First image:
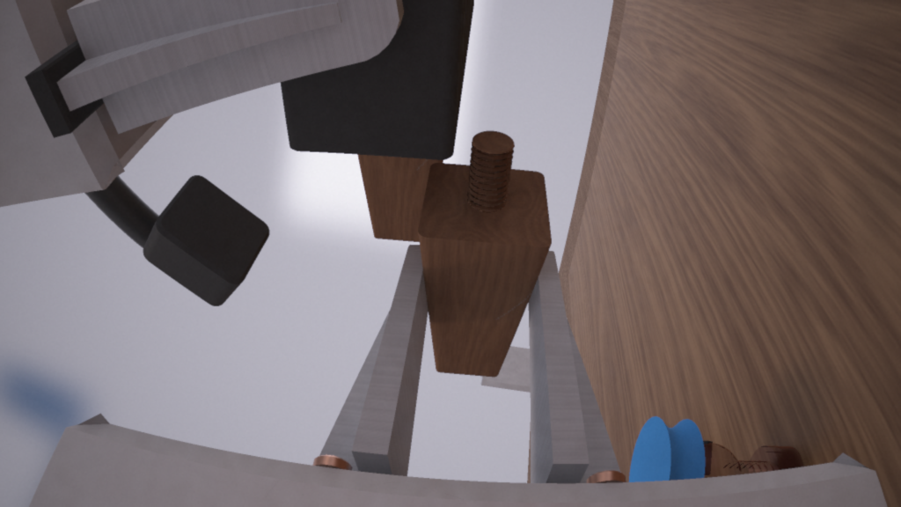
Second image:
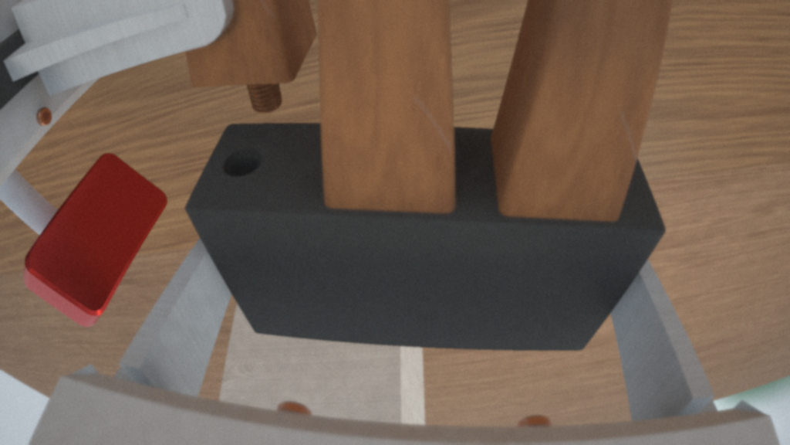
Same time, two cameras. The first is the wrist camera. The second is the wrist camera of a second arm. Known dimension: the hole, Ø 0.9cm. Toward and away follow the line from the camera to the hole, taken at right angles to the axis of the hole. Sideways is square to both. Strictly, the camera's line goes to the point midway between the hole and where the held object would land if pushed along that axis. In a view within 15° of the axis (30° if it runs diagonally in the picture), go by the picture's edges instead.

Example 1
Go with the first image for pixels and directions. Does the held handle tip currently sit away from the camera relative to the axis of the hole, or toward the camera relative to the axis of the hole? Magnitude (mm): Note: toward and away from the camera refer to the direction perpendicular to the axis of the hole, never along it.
Toward, 2.3 mm
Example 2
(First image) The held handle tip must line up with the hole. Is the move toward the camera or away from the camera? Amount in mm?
Away, 2.3 mm
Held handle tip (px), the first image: (493, 140)
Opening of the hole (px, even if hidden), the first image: (377, 130)
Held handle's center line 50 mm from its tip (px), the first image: (472, 318)
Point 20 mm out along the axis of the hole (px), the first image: (381, 214)
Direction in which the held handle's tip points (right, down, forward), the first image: [0.05, -0.73, -0.69]
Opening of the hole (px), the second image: (242, 162)
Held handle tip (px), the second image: (267, 104)
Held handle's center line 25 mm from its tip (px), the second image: (247, 13)
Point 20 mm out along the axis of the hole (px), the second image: (217, 84)
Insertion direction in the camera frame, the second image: [0.02, 0.65, 0.76]
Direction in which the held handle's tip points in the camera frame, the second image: [0.02, 0.65, 0.76]
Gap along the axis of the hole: 0.2 mm
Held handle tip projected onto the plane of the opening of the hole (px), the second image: (267, 105)
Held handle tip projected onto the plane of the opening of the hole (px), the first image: (493, 139)
